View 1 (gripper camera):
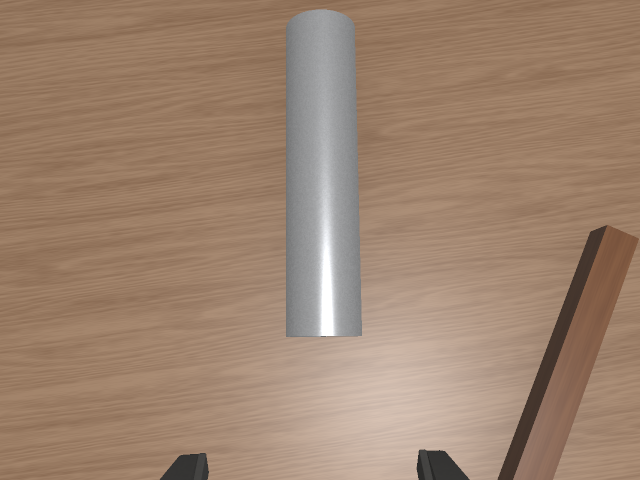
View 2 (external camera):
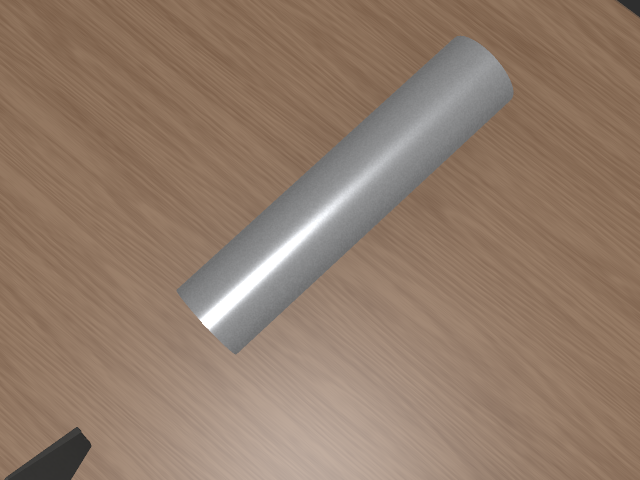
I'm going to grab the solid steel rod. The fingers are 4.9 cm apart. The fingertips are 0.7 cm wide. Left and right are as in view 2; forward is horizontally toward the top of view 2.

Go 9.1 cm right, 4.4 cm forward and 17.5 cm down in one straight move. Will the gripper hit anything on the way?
Yes
